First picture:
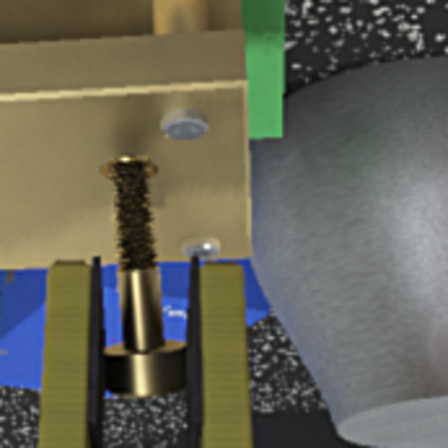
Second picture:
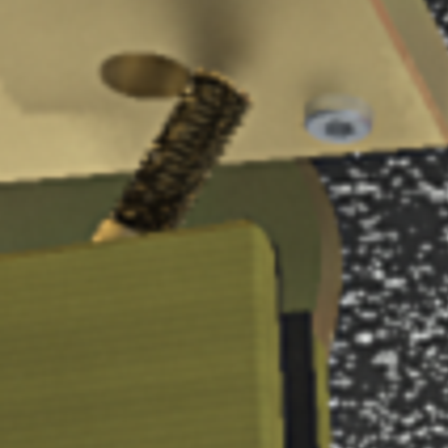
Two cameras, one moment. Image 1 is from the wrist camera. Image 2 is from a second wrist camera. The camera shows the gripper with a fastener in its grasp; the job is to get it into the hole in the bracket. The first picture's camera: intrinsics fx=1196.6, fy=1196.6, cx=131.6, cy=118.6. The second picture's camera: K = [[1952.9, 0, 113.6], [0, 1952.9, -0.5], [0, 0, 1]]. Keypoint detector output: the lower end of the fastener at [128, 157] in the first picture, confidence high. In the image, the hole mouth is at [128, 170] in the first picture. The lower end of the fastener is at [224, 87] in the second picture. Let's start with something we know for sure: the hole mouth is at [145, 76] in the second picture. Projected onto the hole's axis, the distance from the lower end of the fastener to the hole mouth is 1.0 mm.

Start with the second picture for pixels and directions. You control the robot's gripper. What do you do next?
Swing the fastener's tail end 24 degrees right and 13 degrees to the near side, pivoting on its leading end. Move the fastener 5 mm left and 1 mm to the far side. Then push it straight in.
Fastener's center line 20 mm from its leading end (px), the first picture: [146, 377]
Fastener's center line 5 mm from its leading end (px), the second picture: [180, 161]
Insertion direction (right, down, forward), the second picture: [0.12, -0.84, 0.52]
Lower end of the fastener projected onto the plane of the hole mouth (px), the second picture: [225, 72]
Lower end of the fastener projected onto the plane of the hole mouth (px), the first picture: [128, 148]
